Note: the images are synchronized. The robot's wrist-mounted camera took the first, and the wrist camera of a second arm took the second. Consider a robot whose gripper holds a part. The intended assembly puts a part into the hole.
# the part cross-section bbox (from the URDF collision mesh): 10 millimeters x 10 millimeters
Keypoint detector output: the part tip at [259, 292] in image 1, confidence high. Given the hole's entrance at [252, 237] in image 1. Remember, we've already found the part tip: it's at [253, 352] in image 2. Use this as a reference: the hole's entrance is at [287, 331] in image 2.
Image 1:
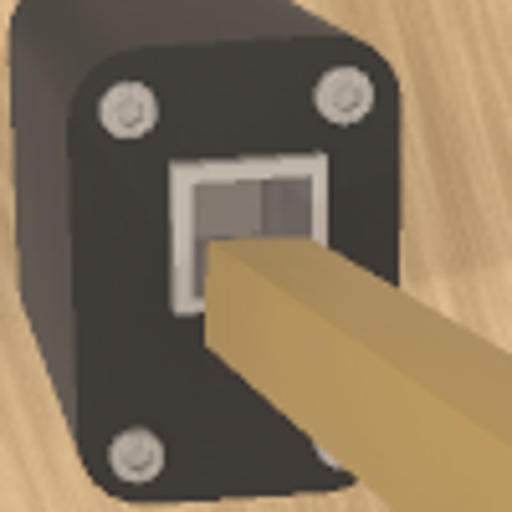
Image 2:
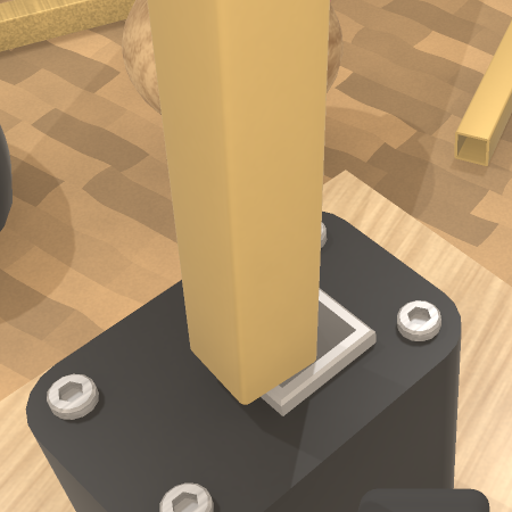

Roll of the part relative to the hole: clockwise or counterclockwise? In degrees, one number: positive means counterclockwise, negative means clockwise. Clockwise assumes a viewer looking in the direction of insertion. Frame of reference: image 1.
-3.5

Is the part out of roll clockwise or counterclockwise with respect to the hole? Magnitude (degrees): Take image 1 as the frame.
clockwise, 3.5 deg

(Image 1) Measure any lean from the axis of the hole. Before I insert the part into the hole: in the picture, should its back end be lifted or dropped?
Dropped

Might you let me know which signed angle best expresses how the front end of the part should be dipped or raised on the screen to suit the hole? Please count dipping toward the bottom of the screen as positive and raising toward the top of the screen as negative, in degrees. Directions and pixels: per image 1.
-3.9°

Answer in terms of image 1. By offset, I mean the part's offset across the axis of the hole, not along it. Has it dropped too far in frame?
Yes

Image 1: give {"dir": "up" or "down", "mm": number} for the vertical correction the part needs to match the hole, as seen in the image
{"dir": "up", "mm": 4.9}

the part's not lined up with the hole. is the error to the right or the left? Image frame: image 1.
to the right

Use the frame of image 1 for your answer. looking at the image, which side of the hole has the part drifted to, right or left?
right

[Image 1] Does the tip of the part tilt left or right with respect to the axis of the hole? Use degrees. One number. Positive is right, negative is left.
-4.3

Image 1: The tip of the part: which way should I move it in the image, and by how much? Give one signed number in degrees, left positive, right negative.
-4.3°
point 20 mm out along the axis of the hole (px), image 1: [311, 304]
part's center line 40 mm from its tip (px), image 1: [441, 423]
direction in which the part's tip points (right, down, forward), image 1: [-0.10, -0.19, 0.98]
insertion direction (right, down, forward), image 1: [-0.03, -0.26, 0.97]
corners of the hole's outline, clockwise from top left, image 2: [216, 331], [291, 278], [356, 330], [282, 388]
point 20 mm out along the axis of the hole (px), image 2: [265, 204]
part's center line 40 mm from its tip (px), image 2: [240, 53]
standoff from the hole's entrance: 1.0 mm
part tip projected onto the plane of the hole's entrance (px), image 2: [255, 358]
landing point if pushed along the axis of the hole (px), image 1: [256, 289]

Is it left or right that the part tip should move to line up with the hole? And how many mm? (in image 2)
right, 3.9 mm

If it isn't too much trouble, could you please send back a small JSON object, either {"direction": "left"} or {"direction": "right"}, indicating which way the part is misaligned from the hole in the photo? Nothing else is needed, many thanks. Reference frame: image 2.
{"direction": "left"}
